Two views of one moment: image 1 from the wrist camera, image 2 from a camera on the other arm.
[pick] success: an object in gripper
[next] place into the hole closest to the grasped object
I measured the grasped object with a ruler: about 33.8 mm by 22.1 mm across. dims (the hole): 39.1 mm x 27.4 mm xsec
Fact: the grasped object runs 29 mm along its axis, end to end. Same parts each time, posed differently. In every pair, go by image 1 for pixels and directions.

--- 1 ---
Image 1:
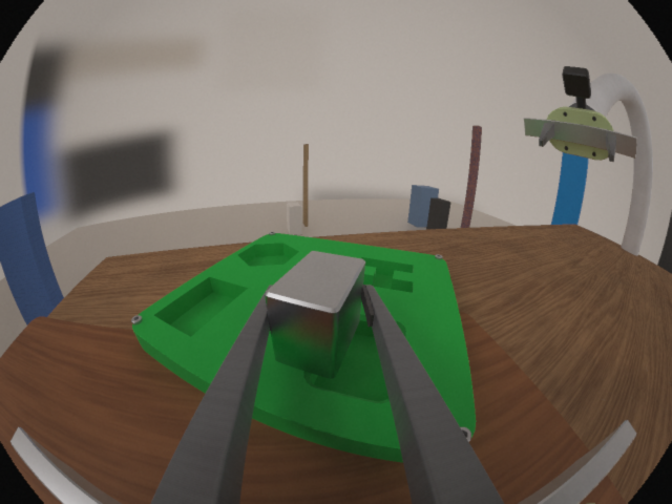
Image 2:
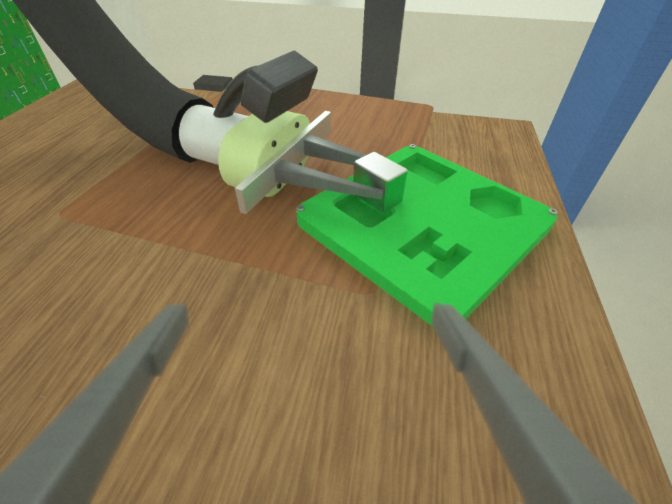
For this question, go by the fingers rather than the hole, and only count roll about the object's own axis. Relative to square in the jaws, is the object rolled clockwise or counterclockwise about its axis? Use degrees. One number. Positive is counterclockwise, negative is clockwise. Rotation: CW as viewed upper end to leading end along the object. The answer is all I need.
-22

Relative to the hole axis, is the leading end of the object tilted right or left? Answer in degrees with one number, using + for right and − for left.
0

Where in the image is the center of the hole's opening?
(361, 349)

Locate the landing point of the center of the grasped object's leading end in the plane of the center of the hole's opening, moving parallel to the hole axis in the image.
(321, 340)

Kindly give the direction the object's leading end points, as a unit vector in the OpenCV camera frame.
[-0.03, 0.92, 0.39]

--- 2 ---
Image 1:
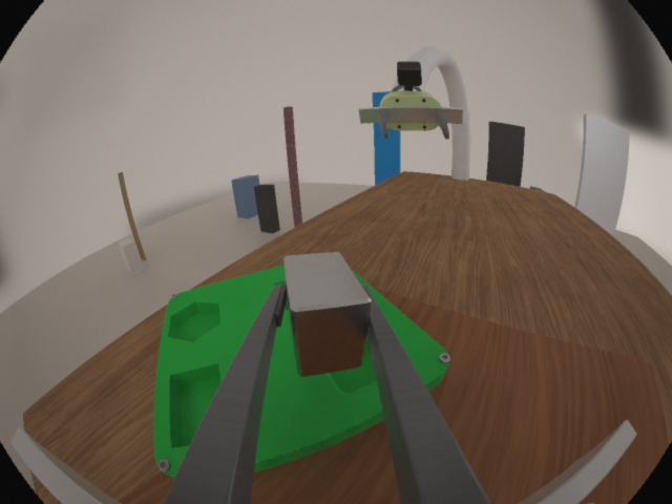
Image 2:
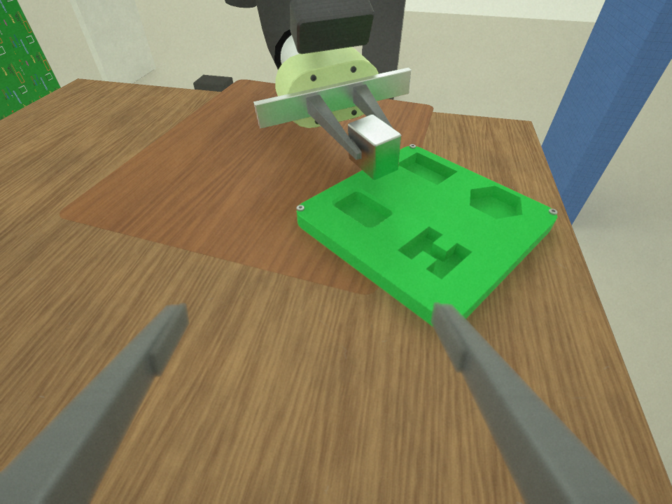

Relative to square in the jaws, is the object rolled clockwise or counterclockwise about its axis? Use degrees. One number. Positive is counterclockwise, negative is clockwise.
11

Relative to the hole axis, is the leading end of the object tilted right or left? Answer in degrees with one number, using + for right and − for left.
-5

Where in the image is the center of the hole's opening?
(349, 353)

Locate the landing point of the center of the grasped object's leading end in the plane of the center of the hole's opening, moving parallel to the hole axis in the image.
(326, 377)

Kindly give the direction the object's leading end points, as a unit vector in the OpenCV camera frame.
[-0.03, 0.92, 0.40]

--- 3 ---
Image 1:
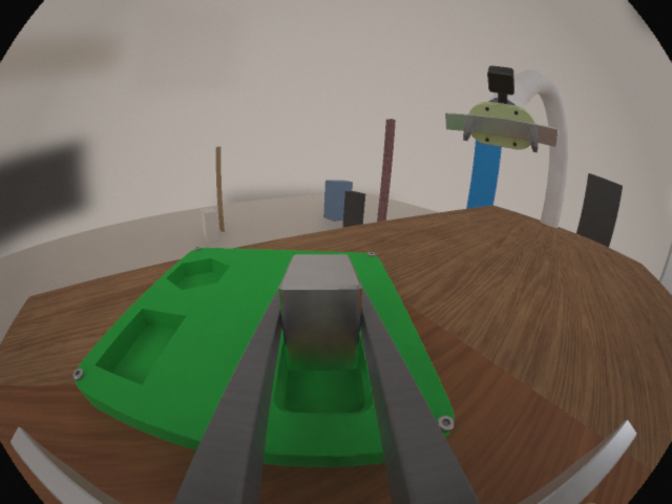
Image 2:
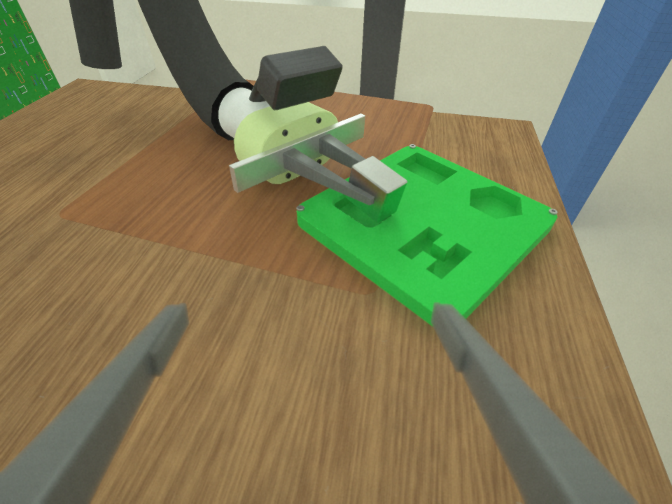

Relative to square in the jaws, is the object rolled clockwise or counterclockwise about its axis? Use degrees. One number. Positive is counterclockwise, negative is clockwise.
0

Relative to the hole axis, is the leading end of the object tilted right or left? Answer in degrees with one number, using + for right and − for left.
3

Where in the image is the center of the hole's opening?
(322, 364)

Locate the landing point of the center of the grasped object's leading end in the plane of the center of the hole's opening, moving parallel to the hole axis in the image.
(321, 351)

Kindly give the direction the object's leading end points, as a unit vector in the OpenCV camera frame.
[-0.01, 0.97, 0.24]
